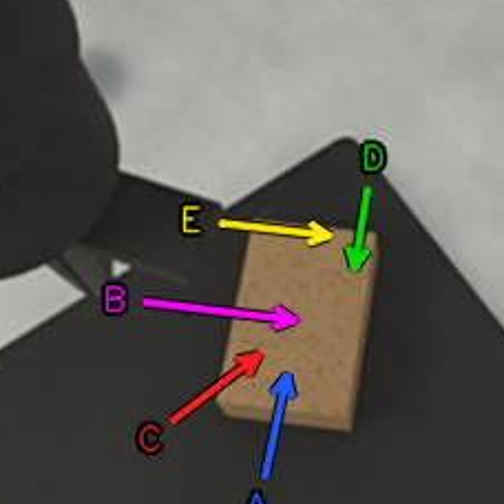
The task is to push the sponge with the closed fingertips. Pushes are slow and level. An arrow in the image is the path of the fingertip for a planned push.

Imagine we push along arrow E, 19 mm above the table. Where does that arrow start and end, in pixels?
From (222, 223) to (328, 235)

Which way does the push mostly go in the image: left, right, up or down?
right

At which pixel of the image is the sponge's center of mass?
(301, 324)

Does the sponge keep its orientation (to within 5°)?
No
